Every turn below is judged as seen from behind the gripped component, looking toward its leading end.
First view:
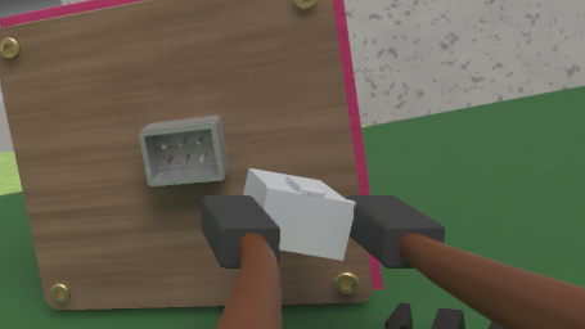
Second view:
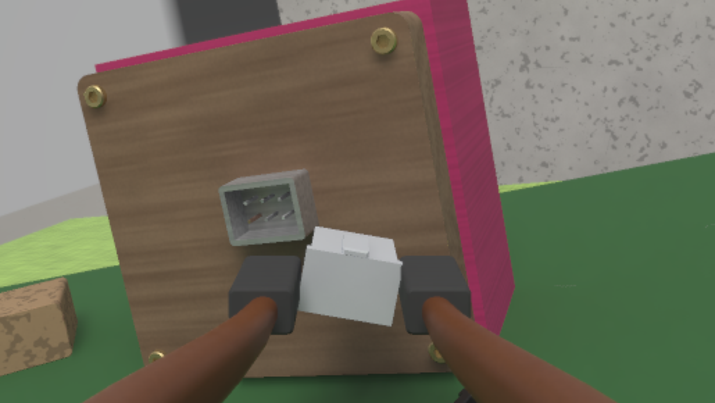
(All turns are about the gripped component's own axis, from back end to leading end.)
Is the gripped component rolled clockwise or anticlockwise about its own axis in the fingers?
clockwise
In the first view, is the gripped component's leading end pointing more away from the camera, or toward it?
away
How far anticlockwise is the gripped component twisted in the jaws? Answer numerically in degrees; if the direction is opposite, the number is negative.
-10
